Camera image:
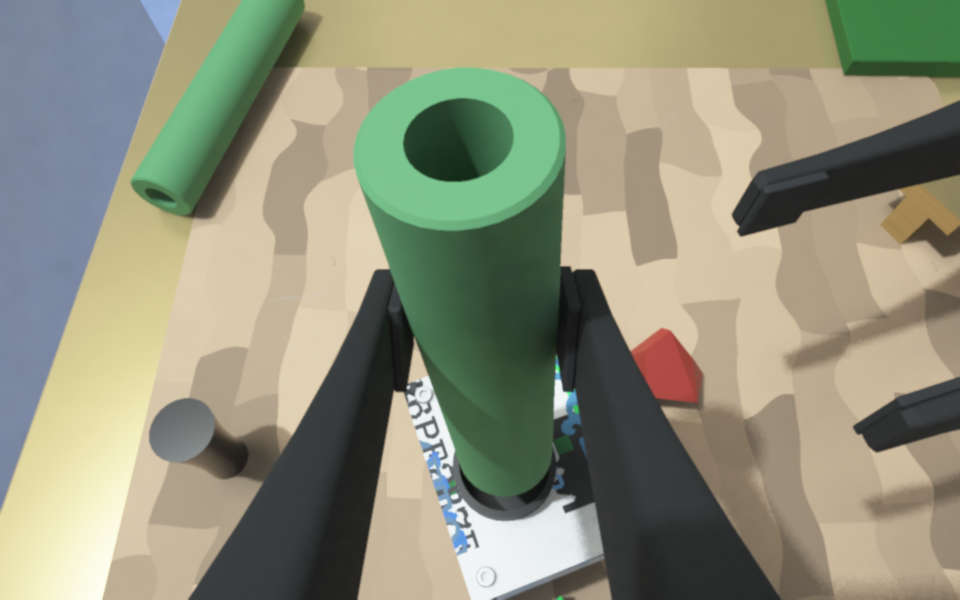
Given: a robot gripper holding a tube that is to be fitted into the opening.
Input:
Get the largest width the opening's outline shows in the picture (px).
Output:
91 px

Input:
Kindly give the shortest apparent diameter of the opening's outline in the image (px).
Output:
90 px

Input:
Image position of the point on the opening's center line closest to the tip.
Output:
[504, 454]

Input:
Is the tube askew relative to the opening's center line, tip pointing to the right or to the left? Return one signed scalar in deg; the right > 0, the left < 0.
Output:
3

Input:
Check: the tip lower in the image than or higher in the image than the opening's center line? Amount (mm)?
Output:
higher, 2 mm

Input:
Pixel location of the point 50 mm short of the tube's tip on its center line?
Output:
[493, 373]

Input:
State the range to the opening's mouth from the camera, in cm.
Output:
19.9 cm

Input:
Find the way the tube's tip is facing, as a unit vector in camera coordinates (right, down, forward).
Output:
[0.07, 0.50, 0.86]

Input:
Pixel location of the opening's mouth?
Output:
[504, 463]

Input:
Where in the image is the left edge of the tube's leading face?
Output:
[457, 449]

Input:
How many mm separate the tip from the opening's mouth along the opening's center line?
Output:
Can't tell exactly from nearly end-on: about 0 to 16 mm. A side view would settle it.

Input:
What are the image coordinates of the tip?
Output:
[504, 448]

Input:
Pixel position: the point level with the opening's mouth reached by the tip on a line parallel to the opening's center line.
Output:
[504, 458]

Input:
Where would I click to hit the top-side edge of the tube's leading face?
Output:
[504, 404]

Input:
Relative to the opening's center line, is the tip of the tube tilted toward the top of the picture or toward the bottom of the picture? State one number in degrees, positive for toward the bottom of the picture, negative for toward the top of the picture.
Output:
4

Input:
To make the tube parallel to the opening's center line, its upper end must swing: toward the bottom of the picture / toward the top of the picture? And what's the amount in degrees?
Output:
down, 4°

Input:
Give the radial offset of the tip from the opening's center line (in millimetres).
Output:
2 mm
